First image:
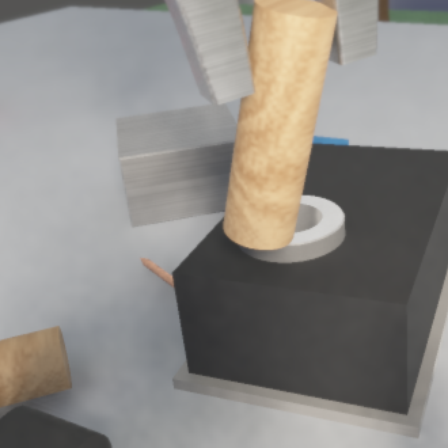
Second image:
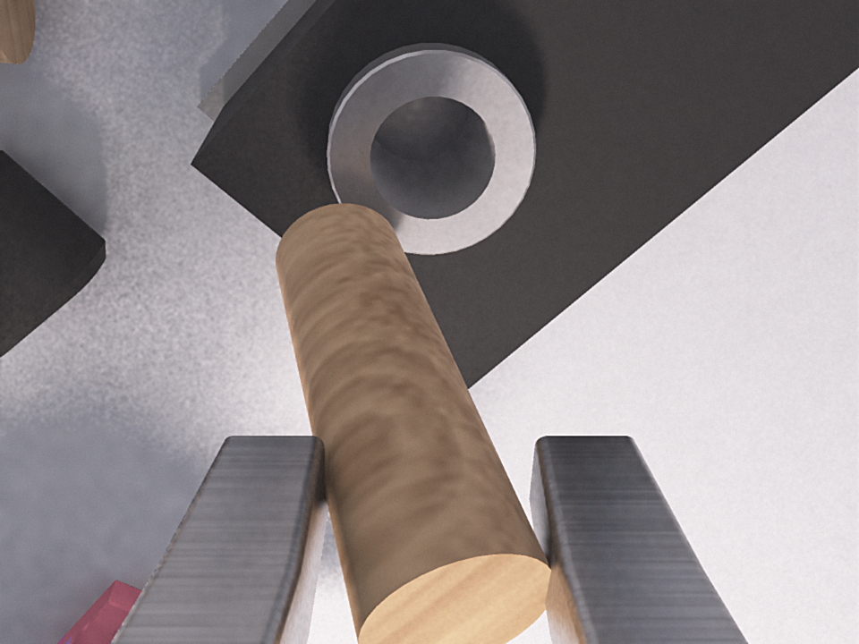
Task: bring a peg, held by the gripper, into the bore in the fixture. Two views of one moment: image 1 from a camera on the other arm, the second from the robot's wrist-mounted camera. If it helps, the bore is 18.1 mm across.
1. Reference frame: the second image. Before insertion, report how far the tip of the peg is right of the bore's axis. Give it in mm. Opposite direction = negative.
-15.0
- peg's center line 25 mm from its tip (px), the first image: (273, 139)
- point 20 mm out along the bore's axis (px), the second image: (449, 214)
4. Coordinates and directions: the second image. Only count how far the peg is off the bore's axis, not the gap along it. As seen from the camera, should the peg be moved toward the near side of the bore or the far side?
near
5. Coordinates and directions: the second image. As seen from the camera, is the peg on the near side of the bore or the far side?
far
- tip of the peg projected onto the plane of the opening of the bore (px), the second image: (339, 241)
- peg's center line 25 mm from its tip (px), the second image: (378, 375)
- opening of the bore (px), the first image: (289, 217)
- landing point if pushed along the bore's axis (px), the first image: (260, 250)
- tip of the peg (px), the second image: (338, 258)
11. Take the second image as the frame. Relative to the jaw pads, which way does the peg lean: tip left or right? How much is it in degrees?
16° left
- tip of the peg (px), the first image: (258, 230)
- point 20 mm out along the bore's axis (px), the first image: (284, 150)
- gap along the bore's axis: 5.8 mm
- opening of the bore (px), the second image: (433, 160)
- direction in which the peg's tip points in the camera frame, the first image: [-0.15, 0.87, 0.46]
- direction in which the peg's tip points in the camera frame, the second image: [-0.28, -0.62, 0.73]
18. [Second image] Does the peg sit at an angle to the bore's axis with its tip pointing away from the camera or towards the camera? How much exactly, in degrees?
10° towards
